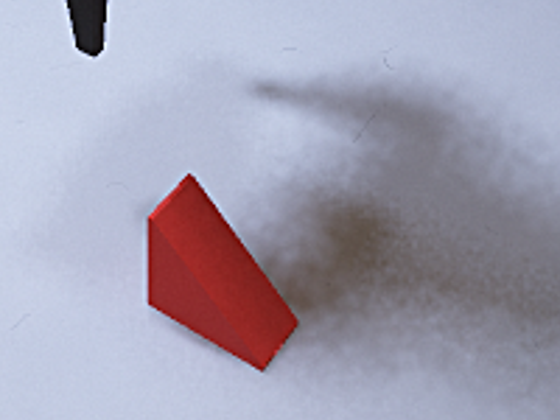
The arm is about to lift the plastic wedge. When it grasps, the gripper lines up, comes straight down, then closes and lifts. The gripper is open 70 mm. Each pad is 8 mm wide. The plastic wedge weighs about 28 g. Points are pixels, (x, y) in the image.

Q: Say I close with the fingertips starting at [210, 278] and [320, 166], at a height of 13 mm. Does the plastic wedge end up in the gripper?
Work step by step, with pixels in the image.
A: Way in: a finger hits the plastic wedge at [201, 240].
Answer: No.
